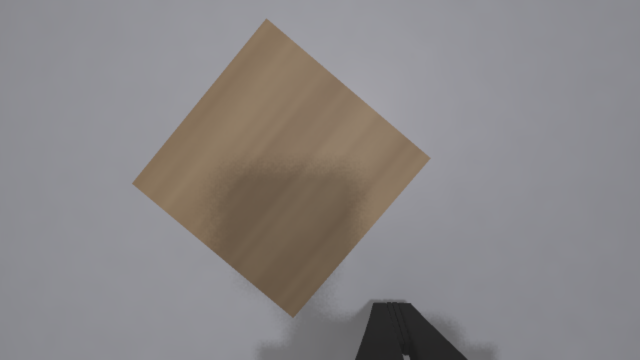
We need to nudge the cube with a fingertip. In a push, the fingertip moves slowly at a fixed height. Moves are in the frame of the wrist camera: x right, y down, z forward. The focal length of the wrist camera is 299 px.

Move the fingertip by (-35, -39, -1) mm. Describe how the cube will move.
It slides, and turns clockwise by about 30° (seen from above).

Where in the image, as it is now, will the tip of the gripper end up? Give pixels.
(298, 204)
